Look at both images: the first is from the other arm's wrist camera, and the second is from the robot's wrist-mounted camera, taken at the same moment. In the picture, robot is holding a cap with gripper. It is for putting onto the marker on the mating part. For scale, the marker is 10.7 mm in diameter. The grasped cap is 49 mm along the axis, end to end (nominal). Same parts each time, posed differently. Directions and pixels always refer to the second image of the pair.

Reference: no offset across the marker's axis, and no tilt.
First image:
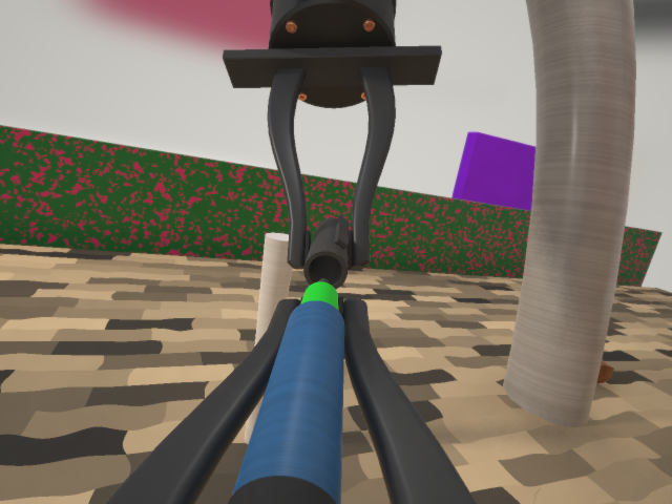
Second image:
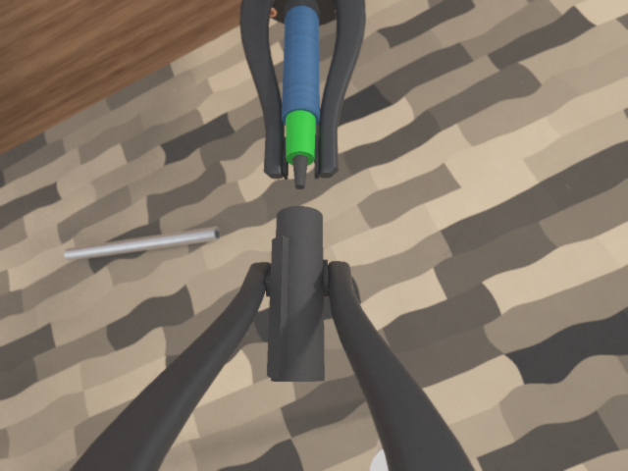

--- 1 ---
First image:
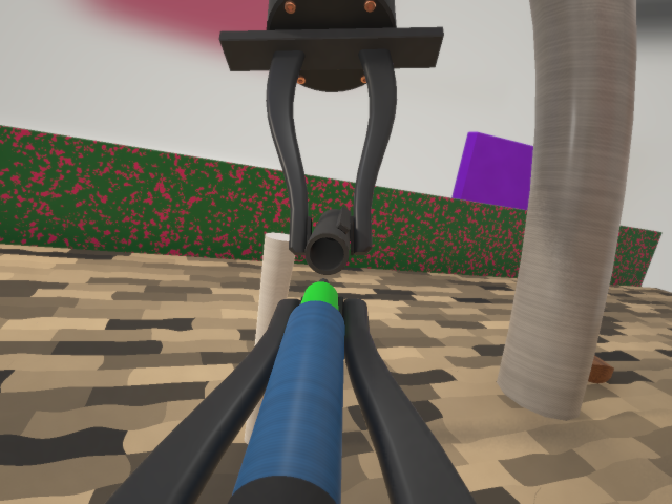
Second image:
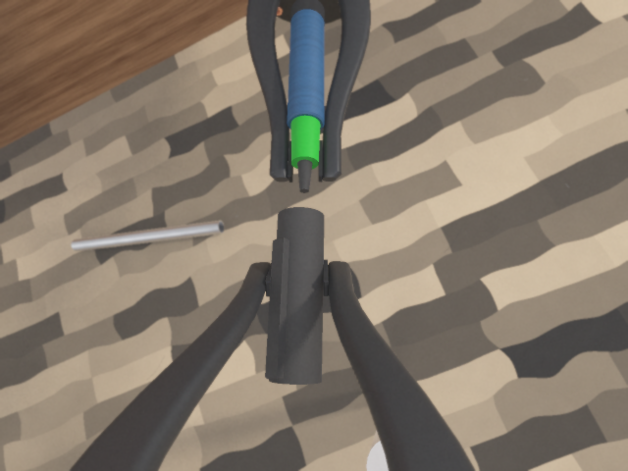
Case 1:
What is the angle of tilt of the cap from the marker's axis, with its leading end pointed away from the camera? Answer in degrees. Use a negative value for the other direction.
-2
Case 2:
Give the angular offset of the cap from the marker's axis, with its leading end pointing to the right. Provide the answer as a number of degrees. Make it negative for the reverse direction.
1
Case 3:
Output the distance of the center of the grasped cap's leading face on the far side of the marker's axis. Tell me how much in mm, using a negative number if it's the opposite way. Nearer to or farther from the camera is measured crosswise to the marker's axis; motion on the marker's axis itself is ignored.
-6
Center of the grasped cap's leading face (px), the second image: x=301, y=215
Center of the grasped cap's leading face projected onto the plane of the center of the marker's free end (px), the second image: x=301, y=183
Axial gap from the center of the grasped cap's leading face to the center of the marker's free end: 11 mm
